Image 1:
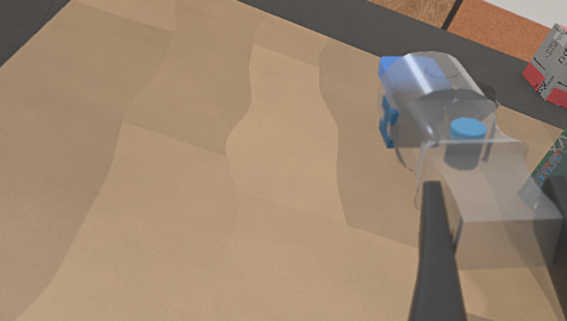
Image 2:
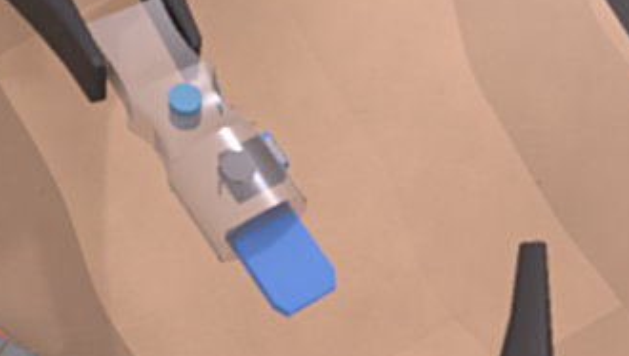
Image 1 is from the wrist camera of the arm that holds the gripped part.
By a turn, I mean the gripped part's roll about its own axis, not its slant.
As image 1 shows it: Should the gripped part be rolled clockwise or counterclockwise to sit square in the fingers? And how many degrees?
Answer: 7° counterclockwise
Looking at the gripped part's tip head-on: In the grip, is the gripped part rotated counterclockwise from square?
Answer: yes
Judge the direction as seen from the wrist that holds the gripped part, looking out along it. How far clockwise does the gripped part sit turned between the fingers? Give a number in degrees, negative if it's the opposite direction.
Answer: 7
